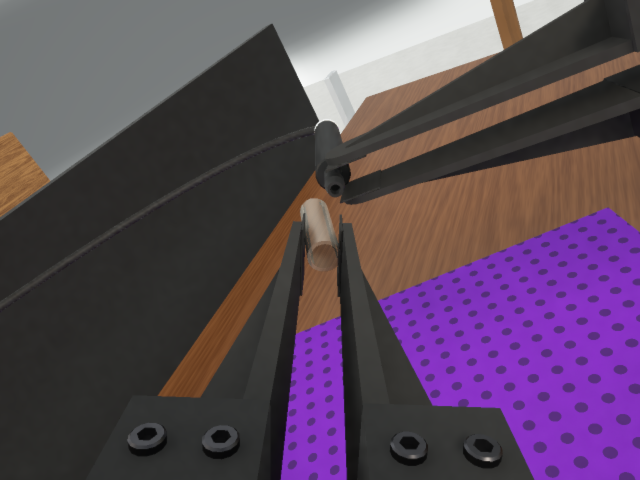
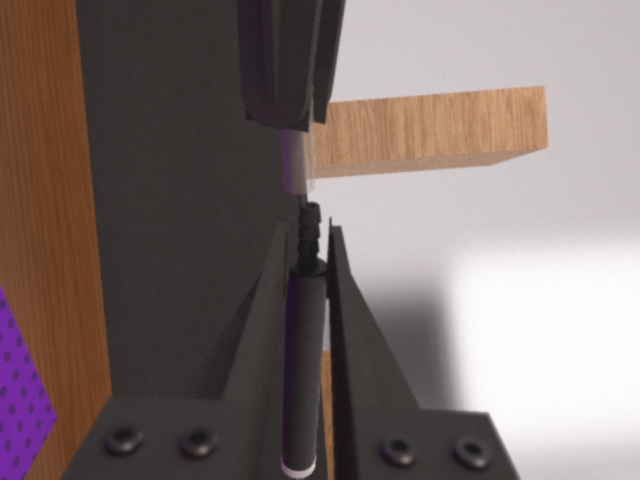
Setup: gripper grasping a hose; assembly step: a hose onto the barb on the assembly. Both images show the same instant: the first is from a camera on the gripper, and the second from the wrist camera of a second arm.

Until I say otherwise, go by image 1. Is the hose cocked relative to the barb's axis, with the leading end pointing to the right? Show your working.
Leading end at (314, 211)
30 mm back along its center line: (322, 246)
If it were straight, that would be at (314, 242)
The difference has a component of 7.5 px to the right
At about 3.38 px/mm, that's 7.5 / 3.38 = 2.2 mm
Its rear end leans asin(2.2 / 30) = 4° that way, so its leading end points to the left
Final answer: No
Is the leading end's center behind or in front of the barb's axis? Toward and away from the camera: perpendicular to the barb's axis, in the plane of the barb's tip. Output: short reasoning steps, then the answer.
Image 1: leading end at (314, 211), barb at (335, 189)
Image 2: leading end at (299, 188), barb at (310, 205)
Let g be the gap along the axis, d the offset away from image 1's camera, and s the offset to the right in image 1
s ≈ -8.0 mm
In image 1 it looks 6.3 mm out along the axis: 0.28 g + 0.96 d + 0.08 s = 6.3
In image 2 it looks 5.3 mm out along the axis: 0.9 g + 0.15 d - 0.4 s = 5.3
Solving: g = 1.2 mm, d = 6.9 mm
Final answer: Behind
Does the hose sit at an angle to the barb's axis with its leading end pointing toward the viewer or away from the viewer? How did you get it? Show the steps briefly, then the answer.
Leading end at (314, 211)
30 mm back along its center line: (322, 246)
If it were straight, that would be at (314, 242)
The difference has a component of 4.6 px away from the viewer
At about 3.14 px/mm, that's 4.6 / 3.14 = 1.5 mm
Its rear end leans asin(1.5 / 30) = 3° that way, so its leading end points toward the viewer
Final answer: Toward
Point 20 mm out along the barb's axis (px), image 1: (338, 207)
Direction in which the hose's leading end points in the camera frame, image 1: [-0.09, -0.40, 0.91]
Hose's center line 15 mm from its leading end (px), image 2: (297, 143)
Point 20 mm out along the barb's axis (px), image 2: (313, 141)
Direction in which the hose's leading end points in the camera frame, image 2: [0.02, 0.85, 0.53]
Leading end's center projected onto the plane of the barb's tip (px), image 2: (299, 191)
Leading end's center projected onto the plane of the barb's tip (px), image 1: (314, 210)
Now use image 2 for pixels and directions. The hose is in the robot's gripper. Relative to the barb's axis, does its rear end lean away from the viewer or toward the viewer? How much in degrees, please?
Toward, 3 degrees
